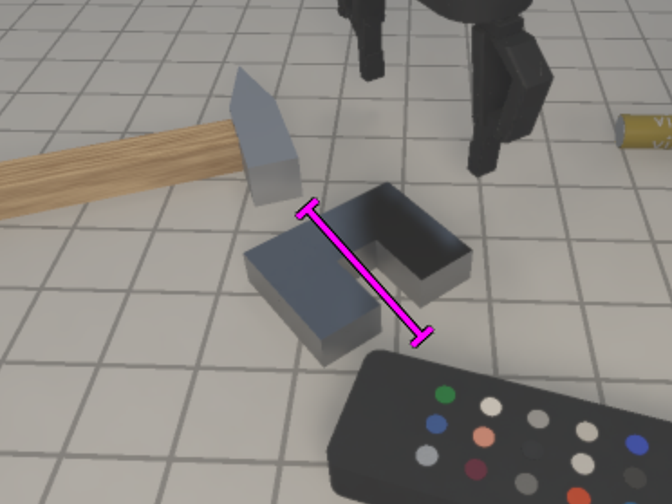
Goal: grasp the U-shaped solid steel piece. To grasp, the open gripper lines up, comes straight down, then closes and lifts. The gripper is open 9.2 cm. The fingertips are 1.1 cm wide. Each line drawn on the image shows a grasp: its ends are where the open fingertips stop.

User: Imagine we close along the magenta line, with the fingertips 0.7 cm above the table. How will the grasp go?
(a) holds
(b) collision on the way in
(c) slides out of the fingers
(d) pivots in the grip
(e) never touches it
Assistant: a
